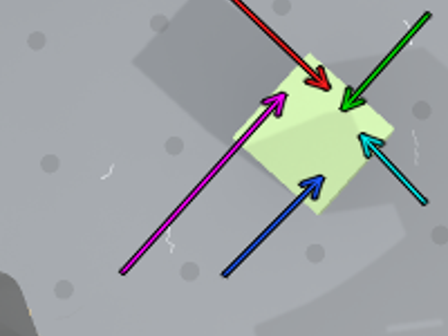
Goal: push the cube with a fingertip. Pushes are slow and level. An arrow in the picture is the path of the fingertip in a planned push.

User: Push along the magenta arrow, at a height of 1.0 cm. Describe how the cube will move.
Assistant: It slides, and turns clockwise by about 45° (seen from above).
